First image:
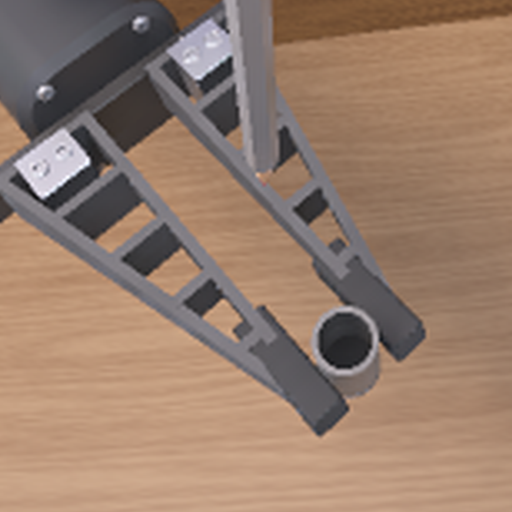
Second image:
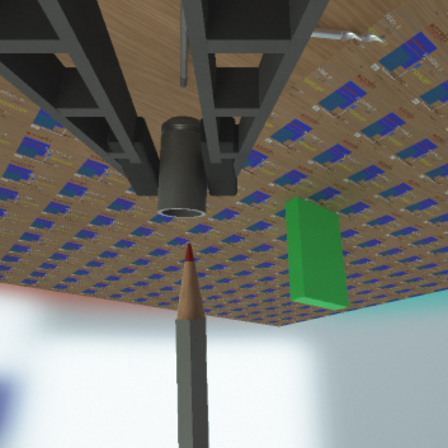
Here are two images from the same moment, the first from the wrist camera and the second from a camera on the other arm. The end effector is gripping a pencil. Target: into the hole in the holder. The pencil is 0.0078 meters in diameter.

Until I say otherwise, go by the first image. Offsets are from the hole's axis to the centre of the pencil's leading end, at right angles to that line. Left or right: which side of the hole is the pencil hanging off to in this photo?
left
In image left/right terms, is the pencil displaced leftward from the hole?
Yes
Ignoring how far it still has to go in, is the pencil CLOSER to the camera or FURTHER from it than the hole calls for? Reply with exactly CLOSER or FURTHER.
FURTHER
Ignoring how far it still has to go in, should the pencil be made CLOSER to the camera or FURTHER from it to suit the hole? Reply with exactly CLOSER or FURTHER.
CLOSER
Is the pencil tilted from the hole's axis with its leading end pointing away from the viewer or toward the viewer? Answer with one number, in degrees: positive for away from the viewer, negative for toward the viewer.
1.8
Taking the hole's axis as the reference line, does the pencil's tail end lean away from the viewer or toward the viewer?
Toward
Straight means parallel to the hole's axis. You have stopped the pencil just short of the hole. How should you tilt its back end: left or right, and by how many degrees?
Left, 4.2°
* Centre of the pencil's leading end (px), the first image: (264, 183)
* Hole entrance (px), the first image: (344, 340)
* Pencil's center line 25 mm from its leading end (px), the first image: (261, 146)
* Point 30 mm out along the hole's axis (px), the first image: (338, 309)
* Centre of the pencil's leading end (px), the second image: (189, 243)
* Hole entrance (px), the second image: (181, 213)
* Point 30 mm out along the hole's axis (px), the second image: (178, 304)
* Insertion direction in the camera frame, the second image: [0.01, -0.99, 0.17]
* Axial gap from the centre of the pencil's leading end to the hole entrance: 15 mm
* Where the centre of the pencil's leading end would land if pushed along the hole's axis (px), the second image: (191, 182)
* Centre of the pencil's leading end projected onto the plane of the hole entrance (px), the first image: (271, 203)
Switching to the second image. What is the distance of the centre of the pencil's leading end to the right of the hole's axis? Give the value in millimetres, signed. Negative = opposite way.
2
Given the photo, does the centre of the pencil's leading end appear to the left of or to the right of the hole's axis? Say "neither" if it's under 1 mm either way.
Right
